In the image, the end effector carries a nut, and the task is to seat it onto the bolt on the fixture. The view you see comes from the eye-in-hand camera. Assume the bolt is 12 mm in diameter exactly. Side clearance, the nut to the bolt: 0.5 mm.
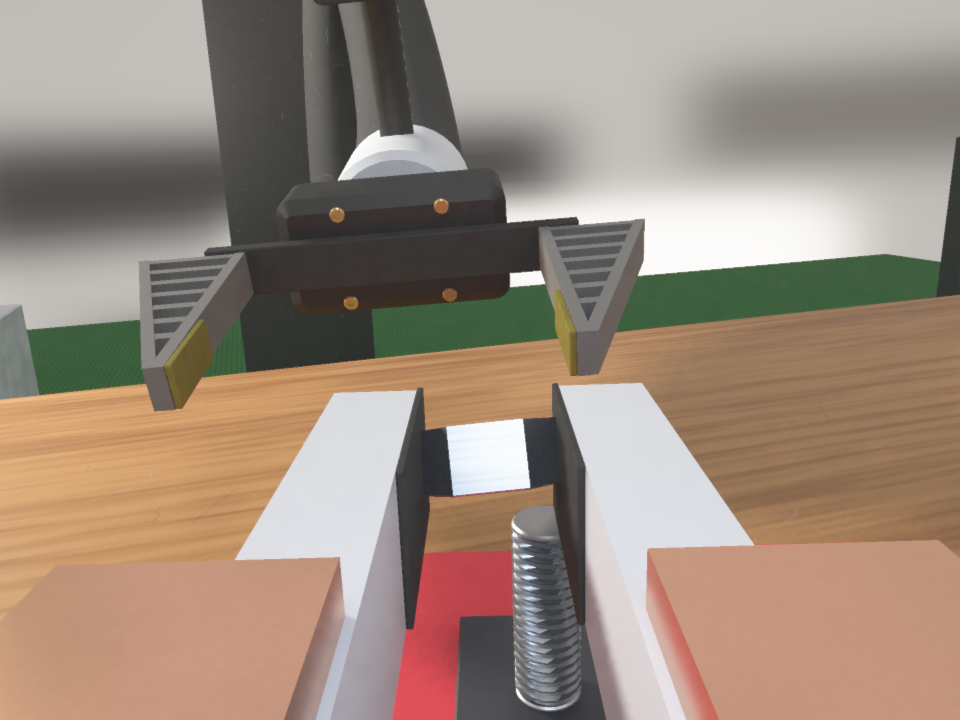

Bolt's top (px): (545, 520)
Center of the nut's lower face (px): (493, 489)
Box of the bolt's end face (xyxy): [511, 505, 580, 537]
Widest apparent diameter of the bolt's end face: 69 px
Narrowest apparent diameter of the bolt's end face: 32 px
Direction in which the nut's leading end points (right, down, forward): [0.10, 0.99, -0.11]
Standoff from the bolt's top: 9.0 mm
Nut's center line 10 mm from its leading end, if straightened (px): (491, 429)
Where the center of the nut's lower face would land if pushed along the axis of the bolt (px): (494, 541)
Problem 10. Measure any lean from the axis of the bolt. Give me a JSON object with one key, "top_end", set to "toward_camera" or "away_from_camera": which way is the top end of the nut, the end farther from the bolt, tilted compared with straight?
{"top_end": "away_from_camera"}
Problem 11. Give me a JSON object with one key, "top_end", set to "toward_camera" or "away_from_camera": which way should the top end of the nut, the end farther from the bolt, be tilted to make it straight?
{"top_end": "toward_camera"}
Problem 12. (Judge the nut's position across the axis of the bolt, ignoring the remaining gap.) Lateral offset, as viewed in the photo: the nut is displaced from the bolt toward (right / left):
Left
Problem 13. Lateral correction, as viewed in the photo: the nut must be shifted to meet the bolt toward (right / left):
Right
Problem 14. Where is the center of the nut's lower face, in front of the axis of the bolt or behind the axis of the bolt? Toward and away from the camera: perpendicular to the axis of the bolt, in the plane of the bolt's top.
In front
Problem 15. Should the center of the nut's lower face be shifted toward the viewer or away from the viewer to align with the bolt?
Away
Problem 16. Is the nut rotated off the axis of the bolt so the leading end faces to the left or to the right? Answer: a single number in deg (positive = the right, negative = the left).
5
